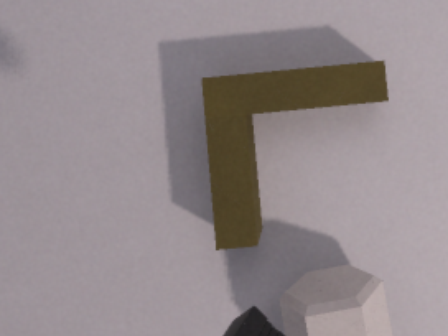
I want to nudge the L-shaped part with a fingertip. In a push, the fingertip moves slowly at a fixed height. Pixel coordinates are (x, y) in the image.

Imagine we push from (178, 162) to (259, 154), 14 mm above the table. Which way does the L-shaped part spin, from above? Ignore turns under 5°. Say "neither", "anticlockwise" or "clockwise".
anticlockwise
